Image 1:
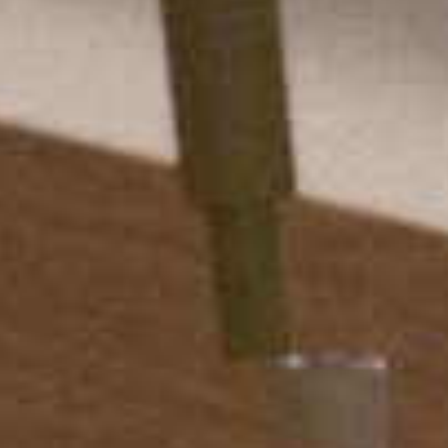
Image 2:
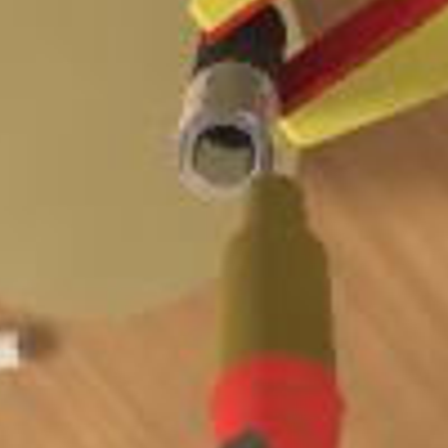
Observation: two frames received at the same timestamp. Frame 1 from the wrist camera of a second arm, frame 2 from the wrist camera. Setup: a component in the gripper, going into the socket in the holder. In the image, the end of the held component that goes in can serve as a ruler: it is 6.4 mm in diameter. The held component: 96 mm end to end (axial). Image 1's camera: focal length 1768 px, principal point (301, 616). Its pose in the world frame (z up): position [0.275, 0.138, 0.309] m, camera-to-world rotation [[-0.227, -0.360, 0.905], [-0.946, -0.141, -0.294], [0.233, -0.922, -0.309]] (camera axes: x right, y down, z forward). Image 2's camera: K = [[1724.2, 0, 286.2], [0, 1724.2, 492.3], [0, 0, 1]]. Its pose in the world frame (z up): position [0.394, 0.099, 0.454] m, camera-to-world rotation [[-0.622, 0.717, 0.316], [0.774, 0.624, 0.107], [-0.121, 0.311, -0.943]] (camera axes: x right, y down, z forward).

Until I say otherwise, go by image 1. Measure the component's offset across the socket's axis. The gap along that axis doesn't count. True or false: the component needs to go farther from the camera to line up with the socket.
True
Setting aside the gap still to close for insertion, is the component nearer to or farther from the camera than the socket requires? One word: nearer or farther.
nearer
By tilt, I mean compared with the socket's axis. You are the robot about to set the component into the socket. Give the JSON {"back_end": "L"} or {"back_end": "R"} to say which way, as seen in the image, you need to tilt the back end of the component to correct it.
{"back_end": "R"}
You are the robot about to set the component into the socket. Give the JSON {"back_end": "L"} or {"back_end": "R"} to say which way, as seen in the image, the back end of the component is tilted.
{"back_end": "L"}
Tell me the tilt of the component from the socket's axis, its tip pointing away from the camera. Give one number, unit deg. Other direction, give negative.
-1
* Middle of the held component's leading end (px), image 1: (257, 358)
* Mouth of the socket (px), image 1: (329, 361)
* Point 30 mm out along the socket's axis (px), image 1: (328, 14)
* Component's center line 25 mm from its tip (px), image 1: (226, 71)
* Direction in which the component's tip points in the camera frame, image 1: [0.10, 0.97, 0.23]
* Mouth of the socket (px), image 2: (224, 157)
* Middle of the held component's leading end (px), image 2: (273, 200)
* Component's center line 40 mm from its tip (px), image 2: (277, 422)
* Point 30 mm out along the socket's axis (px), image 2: (203, 283)
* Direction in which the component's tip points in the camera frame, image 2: [-0.01, -0.60, 0.80]
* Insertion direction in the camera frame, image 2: [0.03, -0.53, 0.85]
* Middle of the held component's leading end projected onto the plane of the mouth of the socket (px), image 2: (273, 199)
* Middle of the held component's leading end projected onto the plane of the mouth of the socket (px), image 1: (257, 363)
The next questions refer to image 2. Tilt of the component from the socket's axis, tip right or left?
Left
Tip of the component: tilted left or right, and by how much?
Left by 3°
